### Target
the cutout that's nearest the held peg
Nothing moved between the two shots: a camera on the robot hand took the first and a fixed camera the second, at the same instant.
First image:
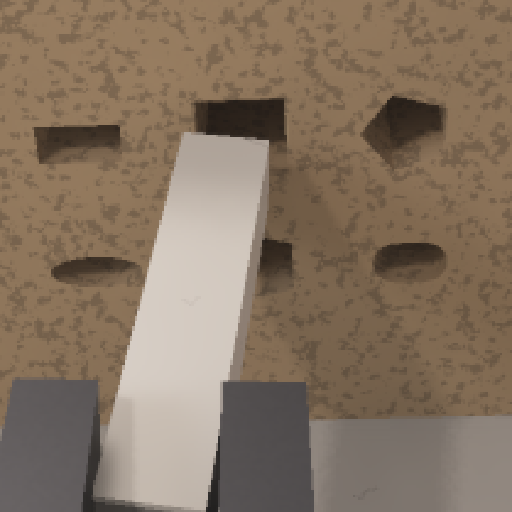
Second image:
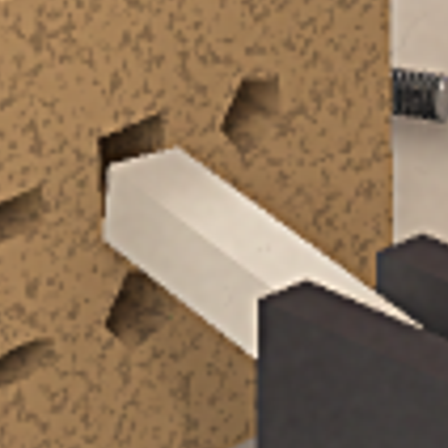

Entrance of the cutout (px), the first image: [242, 138]
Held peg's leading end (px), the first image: [226, 167]
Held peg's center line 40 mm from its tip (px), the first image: [172, 431]
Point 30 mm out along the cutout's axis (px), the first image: [234, 302]
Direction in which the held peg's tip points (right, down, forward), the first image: [0.14, -0.53, 0.84]
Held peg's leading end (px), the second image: [139, 192]
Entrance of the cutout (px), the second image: [134, 165]
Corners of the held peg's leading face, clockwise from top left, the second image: [107, 163], [176, 145], [169, 219], [101, 238]
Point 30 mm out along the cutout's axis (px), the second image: [290, 240]
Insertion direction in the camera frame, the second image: [-0.64, -0.36, 0.68]
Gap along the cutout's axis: 3.1 mm
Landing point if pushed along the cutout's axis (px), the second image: [123, 184]
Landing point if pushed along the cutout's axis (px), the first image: [227, 152]

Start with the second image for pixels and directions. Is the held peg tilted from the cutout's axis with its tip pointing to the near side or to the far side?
Far side

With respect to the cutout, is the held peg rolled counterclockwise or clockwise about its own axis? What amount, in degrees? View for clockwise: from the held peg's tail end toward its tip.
Clockwise, 5°

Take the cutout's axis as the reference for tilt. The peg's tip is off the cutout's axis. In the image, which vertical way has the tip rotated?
Up

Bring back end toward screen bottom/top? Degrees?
Toward screen top, 8°

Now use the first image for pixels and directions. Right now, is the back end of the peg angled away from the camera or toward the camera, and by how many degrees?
Away from the camera, 6 degrees
